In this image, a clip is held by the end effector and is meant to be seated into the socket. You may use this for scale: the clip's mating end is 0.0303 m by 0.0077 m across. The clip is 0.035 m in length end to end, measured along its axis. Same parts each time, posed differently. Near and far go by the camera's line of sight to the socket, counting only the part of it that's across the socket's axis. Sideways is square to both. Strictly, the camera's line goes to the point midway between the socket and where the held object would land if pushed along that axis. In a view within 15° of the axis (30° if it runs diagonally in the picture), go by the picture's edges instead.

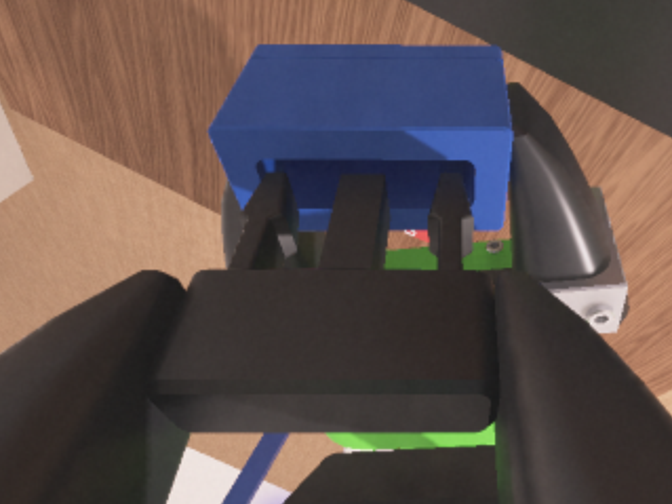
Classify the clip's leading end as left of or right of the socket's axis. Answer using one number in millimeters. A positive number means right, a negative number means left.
0.0

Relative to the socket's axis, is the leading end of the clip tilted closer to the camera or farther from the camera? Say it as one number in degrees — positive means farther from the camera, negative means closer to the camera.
0

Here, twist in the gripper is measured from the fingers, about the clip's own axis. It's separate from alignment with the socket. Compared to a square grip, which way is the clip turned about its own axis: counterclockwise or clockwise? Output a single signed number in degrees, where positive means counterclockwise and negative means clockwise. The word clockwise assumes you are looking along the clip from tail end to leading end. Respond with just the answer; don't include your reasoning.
0

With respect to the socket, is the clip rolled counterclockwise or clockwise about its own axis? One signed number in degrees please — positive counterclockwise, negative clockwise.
0

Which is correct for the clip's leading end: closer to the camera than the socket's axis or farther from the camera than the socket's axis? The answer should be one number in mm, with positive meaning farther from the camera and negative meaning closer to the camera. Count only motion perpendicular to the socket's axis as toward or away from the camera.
0.0

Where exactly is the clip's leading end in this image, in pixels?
[367, 194]

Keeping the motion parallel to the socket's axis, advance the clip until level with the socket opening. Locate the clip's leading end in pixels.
[368, 185]

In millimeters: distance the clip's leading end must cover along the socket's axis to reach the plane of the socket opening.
2.1 mm

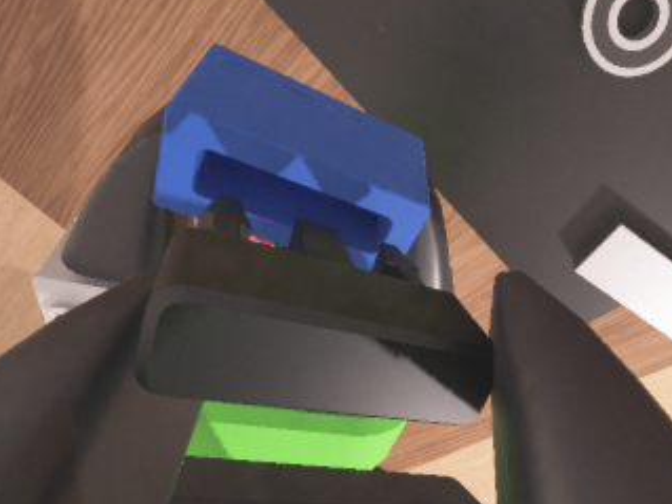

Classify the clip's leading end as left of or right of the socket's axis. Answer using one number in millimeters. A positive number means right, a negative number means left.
2.8

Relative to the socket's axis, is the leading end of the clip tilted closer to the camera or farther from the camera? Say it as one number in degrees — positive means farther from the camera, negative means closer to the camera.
20

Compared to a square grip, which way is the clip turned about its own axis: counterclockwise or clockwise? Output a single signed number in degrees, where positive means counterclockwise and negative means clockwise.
-25

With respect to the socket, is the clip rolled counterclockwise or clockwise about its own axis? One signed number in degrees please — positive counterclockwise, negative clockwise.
0

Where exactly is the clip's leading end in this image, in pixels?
[309, 245]

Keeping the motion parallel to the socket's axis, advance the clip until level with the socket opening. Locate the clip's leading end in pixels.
[315, 209]

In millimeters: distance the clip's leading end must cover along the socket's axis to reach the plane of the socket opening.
9.6 mm

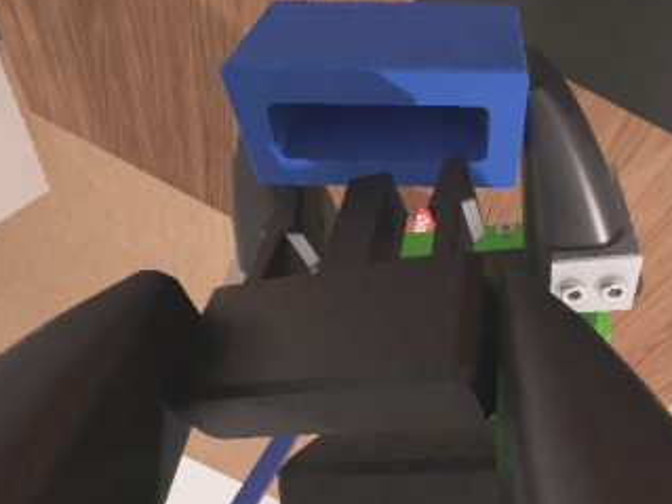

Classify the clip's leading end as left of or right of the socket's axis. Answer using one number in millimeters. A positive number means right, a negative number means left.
1.8

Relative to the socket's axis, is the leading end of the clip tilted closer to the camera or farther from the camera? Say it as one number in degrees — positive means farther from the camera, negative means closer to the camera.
-3

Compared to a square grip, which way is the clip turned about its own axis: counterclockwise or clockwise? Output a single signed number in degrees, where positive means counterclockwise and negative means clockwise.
15

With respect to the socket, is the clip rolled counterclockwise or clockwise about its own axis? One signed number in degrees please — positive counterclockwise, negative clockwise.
15

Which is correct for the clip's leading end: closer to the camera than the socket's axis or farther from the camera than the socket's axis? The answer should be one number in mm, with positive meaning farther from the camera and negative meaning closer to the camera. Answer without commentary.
5.5

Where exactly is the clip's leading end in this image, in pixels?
[380, 195]

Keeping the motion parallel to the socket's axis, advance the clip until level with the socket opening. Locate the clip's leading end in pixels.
[385, 168]

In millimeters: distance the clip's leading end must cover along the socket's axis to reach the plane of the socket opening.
6.7 mm

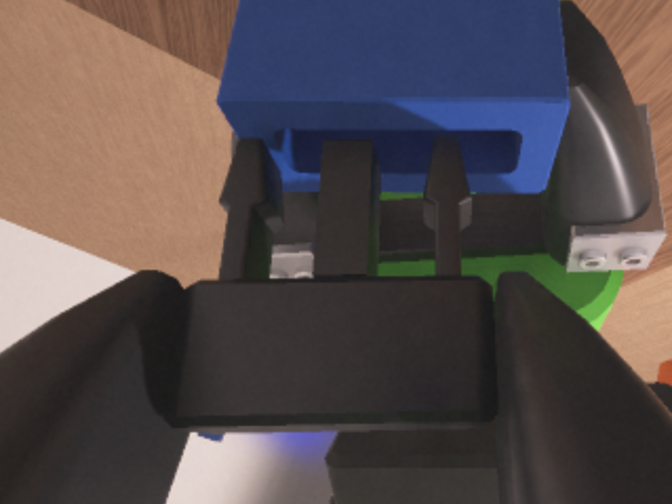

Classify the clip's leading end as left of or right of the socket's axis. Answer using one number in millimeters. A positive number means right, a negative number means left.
-6.0

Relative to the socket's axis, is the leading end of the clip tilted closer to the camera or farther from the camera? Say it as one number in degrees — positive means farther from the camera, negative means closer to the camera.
-2

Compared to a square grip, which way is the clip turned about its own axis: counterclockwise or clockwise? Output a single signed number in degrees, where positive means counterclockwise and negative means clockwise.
0

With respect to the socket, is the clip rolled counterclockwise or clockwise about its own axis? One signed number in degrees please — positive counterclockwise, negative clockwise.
0

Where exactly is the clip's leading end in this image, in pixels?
[354, 156]

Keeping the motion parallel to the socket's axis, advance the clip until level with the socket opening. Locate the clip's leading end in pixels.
[354, 152]

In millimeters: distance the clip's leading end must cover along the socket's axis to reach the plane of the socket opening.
0.6 mm

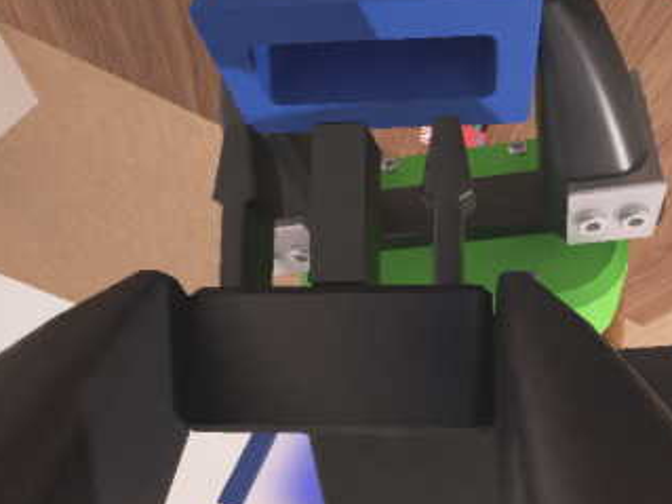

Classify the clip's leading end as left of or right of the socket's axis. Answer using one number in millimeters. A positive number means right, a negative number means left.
-2.3

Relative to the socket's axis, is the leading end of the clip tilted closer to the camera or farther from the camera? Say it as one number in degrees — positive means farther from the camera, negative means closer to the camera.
-23

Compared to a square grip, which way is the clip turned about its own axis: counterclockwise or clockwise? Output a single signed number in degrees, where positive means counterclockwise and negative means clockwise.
5

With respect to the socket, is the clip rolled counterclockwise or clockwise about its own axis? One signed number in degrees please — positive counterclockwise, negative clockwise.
2

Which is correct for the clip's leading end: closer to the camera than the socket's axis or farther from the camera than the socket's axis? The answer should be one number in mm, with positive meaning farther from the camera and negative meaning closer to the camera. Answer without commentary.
1.5

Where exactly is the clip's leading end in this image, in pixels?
[349, 135]

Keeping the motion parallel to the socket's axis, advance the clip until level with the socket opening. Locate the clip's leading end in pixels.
[358, 78]

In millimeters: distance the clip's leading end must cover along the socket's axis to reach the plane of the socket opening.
10.5 mm

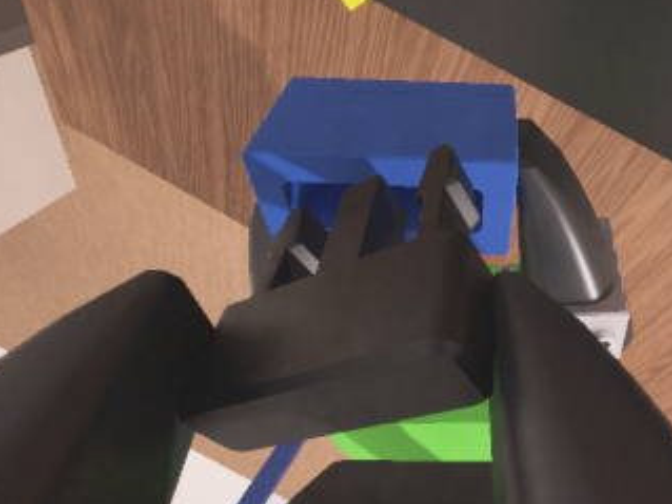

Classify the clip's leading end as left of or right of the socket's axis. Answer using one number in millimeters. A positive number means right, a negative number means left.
-1.2

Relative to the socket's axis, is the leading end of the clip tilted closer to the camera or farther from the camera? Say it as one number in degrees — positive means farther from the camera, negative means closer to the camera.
0

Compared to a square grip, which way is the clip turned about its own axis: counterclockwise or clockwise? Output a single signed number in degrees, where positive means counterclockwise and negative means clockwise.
27

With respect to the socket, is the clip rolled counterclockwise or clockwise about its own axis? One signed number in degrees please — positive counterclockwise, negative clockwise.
27

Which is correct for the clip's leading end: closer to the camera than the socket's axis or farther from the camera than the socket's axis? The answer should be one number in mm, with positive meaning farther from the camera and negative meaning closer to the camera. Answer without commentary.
-4.6

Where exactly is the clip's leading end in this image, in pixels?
[378, 199]

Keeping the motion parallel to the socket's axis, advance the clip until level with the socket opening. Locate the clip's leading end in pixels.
[382, 183]

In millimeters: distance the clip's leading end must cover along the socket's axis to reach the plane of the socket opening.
4.2 mm

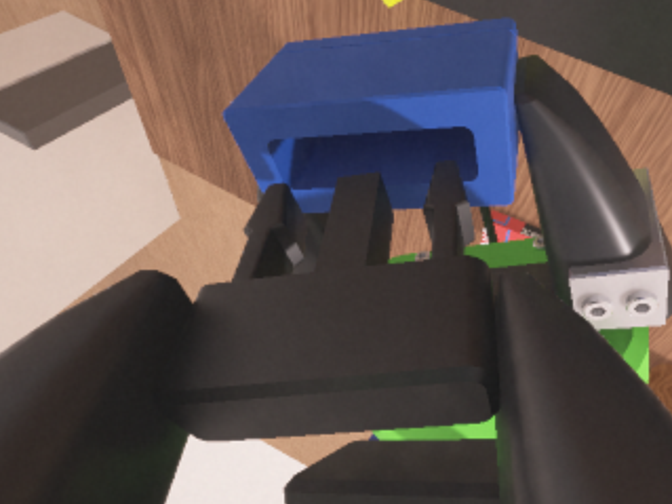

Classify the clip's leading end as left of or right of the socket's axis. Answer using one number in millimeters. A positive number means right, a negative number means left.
1.3

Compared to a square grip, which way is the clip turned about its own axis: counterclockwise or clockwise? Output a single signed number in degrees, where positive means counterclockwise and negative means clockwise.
9

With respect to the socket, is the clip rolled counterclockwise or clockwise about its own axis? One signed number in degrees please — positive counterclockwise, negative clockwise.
0

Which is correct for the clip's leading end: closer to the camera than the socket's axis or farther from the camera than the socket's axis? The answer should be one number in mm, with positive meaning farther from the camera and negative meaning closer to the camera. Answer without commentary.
1.8

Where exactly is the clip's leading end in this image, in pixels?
[367, 194]

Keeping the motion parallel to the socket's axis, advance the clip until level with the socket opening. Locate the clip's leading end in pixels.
[376, 173]

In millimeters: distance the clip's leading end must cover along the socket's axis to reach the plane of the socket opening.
5.4 mm
